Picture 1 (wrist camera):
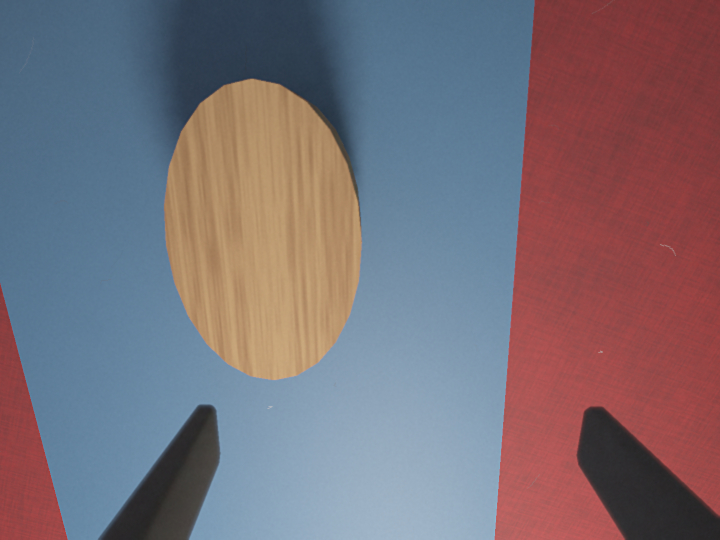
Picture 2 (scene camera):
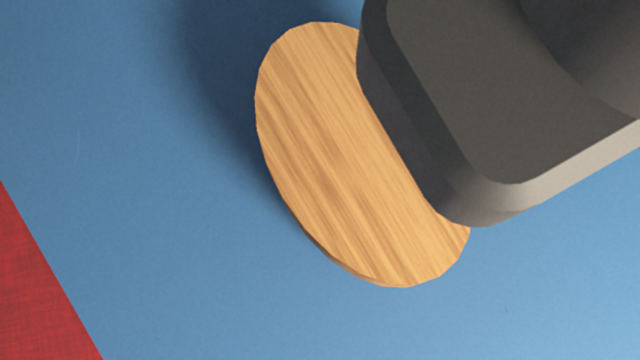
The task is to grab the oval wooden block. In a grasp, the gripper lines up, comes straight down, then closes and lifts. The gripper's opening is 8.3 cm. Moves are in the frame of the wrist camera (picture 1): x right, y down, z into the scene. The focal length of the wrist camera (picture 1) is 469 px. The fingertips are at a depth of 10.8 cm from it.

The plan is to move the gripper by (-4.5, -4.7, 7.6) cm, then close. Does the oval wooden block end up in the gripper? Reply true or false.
true

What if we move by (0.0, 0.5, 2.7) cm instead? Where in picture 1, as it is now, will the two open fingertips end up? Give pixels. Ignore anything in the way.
(247, 416) and (535, 417)

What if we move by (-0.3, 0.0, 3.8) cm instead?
(246, 390) and (514, 391)
